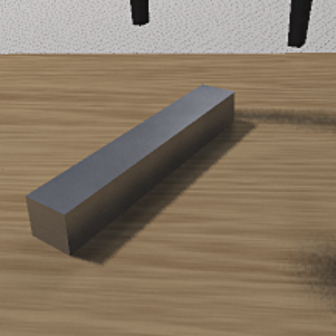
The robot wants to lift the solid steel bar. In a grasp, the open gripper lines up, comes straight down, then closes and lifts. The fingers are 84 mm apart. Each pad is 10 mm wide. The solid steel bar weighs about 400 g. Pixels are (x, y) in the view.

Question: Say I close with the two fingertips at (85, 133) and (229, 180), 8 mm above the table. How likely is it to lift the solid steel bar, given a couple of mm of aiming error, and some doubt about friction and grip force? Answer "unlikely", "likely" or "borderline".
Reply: likely
